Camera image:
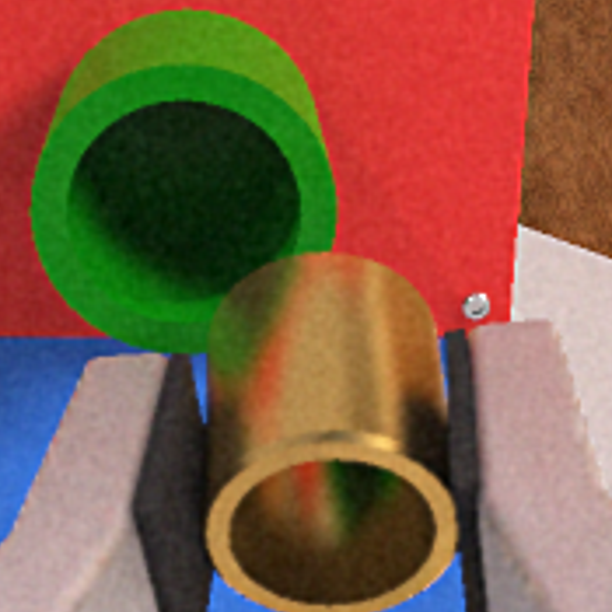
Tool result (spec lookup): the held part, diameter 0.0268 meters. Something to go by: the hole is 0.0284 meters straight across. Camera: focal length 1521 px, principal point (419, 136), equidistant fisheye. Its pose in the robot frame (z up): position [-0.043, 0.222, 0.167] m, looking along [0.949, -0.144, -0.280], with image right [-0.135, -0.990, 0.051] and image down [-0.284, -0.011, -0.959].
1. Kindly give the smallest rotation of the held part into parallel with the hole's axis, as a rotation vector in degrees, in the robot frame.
[0, 13, 2]

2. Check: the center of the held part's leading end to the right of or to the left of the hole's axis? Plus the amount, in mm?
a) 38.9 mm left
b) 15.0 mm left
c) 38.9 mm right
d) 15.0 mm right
d

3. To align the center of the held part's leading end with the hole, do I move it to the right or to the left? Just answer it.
left

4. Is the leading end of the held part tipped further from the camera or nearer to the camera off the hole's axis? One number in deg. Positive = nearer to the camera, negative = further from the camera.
+13

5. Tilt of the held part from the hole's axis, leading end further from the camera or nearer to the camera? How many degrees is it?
13 degrees nearer

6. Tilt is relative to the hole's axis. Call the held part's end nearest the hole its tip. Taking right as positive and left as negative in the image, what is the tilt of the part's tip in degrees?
3°

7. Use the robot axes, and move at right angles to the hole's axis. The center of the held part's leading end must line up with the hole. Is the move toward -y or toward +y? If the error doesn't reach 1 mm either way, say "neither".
+y

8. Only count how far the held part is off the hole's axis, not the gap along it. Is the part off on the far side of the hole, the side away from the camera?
Yes

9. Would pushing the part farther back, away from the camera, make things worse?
Yes

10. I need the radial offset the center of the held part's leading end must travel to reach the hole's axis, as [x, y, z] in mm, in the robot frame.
[0.0, 16.3, 12.5]

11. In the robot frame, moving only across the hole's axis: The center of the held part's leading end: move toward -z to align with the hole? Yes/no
no

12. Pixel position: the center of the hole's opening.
(183, 214)

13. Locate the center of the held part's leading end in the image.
(322, 347)

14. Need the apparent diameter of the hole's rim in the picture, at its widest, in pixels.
235

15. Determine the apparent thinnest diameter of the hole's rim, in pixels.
221

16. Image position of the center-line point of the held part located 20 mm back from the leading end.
(328, 462)

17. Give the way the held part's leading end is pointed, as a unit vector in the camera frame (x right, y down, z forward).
[-0.08, -0.50, 0.86]

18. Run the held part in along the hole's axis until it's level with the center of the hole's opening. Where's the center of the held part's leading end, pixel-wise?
(316, 310)
